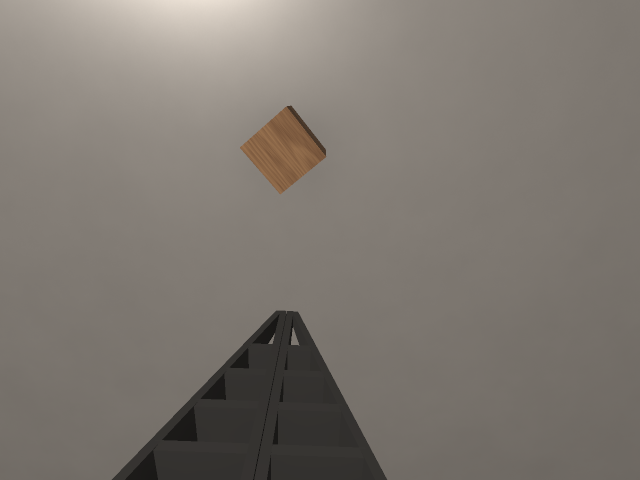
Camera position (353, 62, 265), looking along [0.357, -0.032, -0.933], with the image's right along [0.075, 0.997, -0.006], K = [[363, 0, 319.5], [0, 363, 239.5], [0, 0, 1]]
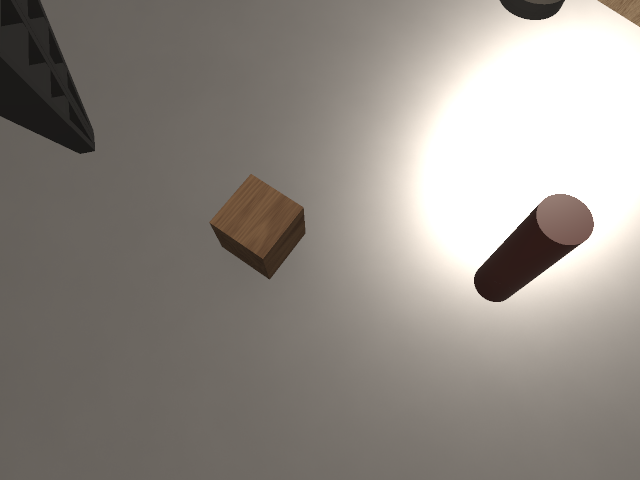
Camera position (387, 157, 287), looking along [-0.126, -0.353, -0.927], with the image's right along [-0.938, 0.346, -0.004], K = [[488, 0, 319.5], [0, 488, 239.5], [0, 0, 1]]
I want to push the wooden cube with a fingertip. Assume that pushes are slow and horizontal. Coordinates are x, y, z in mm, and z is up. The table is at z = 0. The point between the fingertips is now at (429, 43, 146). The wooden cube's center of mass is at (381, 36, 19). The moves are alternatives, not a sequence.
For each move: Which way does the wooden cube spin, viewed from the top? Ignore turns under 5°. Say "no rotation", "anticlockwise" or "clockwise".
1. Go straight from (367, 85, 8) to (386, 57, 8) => clockwise
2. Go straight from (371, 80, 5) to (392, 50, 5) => clockwise
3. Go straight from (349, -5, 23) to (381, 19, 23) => anticlockwise
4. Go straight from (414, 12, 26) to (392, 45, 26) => anticlockwise
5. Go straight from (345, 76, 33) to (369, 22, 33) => anticlockwise
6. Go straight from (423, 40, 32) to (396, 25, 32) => clockwise
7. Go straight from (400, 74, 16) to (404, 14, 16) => clockwise
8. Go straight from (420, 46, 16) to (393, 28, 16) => clockwise
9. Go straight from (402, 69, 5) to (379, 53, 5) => anticlockwise
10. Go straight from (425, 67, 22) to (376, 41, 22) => anticlockwise
